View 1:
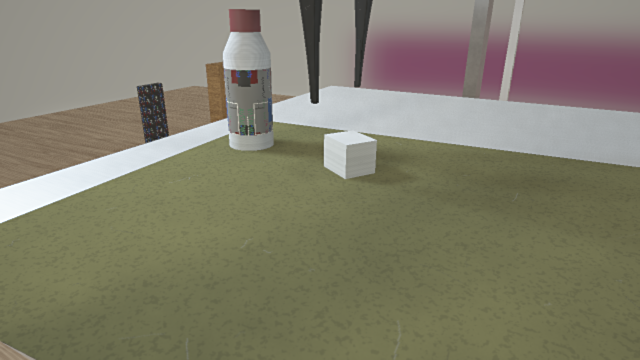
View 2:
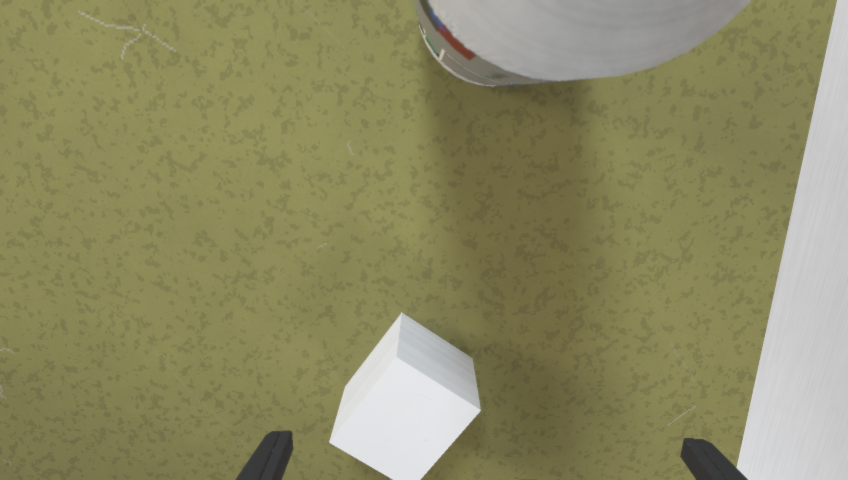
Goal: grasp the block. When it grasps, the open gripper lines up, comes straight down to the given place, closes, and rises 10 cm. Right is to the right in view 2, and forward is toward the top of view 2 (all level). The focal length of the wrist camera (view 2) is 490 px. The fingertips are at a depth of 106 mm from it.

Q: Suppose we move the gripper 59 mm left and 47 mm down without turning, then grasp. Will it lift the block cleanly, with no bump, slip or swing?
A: No

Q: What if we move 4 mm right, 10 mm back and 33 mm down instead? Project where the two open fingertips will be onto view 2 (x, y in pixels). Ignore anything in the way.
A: (339, 389) and (633, 395)
